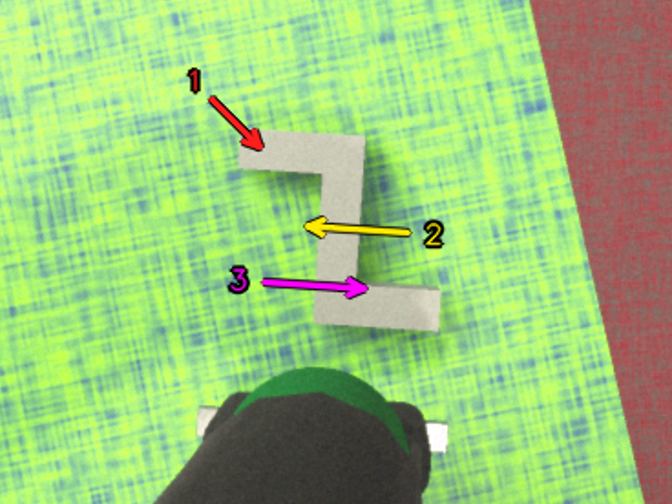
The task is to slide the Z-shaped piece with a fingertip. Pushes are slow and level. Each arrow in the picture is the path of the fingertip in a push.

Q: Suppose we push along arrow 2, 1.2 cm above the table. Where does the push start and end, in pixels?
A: From [407, 232] to [308, 226]

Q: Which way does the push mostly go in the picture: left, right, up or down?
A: left

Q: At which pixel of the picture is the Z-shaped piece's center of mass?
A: [339, 228]

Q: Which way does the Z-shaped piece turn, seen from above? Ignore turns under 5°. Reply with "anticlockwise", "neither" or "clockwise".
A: neither
